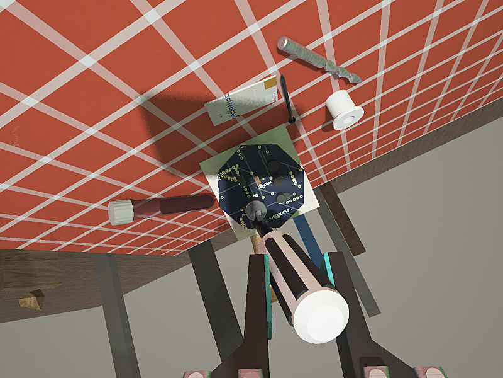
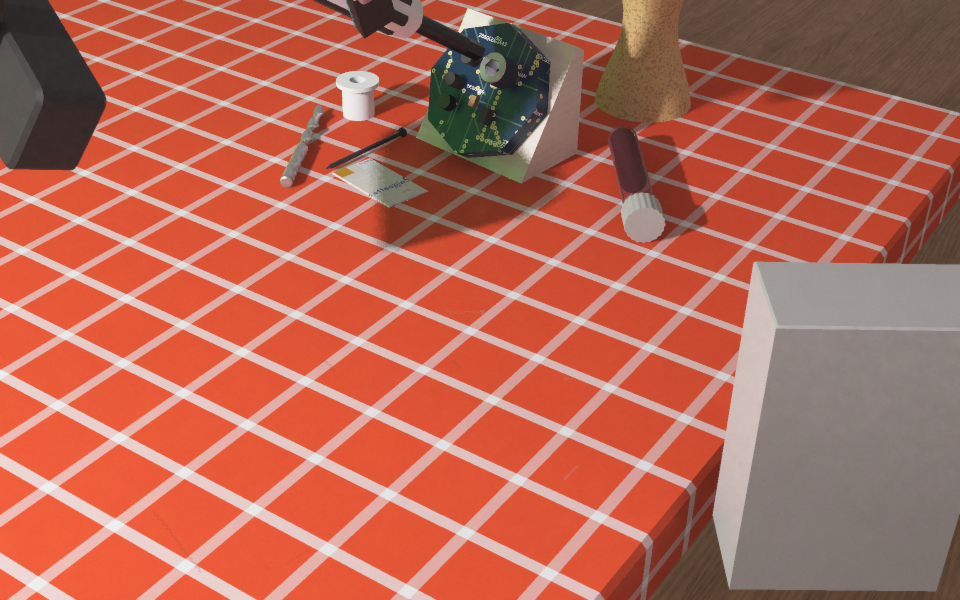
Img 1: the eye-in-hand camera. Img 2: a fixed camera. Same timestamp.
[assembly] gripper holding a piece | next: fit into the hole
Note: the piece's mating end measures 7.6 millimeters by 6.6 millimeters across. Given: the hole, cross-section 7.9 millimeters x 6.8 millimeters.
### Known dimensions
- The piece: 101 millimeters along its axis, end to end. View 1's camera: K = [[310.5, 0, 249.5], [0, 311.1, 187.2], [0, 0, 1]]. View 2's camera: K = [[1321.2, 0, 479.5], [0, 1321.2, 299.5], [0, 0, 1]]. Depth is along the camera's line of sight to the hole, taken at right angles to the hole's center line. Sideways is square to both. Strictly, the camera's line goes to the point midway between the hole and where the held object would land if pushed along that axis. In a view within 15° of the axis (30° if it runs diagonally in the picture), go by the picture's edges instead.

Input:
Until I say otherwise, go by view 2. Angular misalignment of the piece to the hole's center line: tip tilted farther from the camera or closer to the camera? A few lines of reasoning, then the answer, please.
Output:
If it were straight, the piece would be seen about 37° from end-on
It's seen about 47° from end-on
Its tail end leans 47 - 37 = 10° farther from the camera, so its tip points closer to the camera
So: closer
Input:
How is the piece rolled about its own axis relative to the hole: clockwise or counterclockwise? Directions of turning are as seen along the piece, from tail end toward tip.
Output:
clockwise
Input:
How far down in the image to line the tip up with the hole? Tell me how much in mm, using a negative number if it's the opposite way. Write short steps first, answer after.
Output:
Tip at (479,52), hole at (492,67)
Gap along the axis ≈ 12.1 mm
Pushed straight in, it lands at (494,60)
Its miss has a component of 7.7 px up in the image
Scale that way ≈ 2.39 px/mm
Offset = 7.7 / 2.39 = 3.2 mm
So: 3.2
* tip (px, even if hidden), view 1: (258,221)
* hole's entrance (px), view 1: (256,210)
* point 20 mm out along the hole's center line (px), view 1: (256,222)
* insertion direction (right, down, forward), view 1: [-0.01, -0.24, 0.97]
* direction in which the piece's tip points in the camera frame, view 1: [-0.16, -0.18, 0.97]
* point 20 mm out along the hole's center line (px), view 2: (466,54)
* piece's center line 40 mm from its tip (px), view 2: (412,20)
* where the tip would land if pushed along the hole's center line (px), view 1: (258,215)
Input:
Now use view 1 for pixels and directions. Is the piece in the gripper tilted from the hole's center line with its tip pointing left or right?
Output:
left
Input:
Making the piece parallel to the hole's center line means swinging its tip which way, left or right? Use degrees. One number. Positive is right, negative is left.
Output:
9
